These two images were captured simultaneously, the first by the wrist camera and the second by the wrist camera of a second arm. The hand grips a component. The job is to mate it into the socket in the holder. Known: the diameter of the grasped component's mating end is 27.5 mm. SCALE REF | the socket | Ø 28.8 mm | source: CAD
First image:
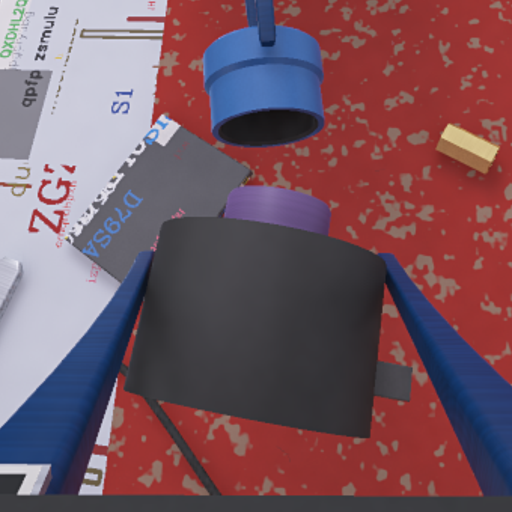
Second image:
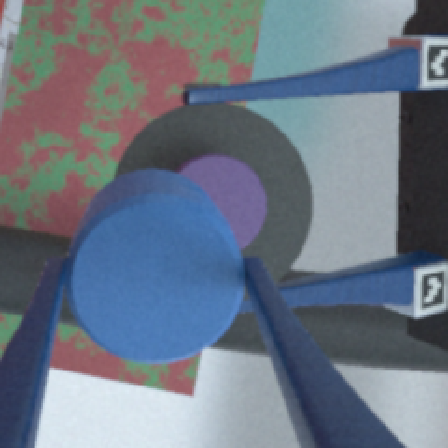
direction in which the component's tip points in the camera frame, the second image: [0.00, -0.09, -1.00]
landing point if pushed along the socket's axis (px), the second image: (228, 239)
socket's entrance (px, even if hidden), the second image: (151, 239)
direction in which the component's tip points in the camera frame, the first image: [0.17, -0.91, 0.38]
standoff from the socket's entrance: 27 mm
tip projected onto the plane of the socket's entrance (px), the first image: (270, 106)

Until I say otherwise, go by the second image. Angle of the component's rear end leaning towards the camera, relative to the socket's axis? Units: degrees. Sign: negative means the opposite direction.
-14

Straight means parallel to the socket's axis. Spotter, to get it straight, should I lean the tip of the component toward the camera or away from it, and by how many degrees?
Away from the camera, 14°
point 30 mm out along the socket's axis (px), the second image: (148, 201)
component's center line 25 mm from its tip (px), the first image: (263, 298)
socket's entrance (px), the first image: (268, 129)
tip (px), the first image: (279, 201)
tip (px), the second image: (216, 204)
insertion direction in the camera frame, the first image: [-0.08, -0.92, 0.38]
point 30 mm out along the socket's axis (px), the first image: (277, 226)

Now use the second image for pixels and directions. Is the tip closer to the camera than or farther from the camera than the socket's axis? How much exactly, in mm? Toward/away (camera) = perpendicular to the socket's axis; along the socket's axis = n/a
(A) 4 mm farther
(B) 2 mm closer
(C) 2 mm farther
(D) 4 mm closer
A

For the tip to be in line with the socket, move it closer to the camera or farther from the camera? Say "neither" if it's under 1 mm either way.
closer

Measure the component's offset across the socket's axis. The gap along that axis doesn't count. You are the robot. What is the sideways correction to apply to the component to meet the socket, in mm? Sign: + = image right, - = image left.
-18 mm

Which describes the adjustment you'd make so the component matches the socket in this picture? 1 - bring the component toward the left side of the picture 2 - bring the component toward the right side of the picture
1

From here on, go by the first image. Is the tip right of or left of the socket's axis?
right

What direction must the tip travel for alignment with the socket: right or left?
left
